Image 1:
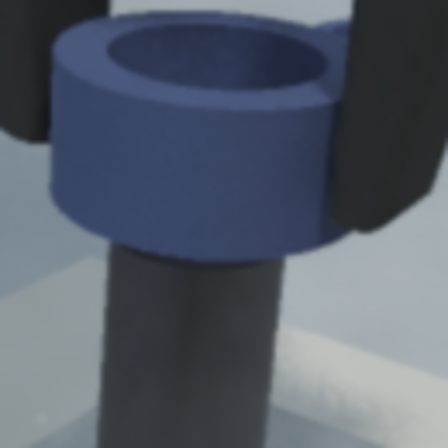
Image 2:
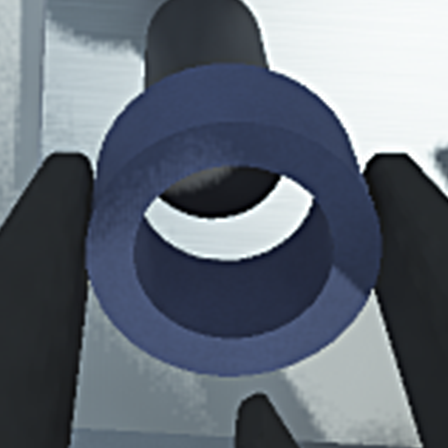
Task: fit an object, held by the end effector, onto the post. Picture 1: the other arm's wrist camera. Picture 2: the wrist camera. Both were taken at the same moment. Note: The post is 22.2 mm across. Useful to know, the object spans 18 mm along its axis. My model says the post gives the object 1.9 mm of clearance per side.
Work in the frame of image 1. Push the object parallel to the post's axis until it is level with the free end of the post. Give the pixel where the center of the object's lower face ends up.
[203, 241]
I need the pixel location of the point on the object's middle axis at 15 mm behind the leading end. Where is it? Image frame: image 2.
[232, 242]
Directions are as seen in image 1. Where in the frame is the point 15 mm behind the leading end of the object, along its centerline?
[216, 77]
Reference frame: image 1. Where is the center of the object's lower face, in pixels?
[207, 196]
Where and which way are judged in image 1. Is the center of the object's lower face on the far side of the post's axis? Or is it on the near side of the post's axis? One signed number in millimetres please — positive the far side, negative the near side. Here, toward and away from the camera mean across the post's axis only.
-2
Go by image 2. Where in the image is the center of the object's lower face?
[226, 183]
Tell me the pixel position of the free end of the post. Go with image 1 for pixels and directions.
[198, 233]
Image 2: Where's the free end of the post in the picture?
[213, 153]
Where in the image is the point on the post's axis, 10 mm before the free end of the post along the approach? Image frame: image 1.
[205, 157]
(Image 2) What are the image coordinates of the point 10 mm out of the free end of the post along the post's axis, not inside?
[216, 187]
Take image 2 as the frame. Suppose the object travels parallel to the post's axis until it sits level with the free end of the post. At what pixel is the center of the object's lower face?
[224, 163]
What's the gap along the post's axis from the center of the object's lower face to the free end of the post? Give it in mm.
6 mm
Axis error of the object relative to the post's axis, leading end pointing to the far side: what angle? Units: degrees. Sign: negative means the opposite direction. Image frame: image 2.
-1
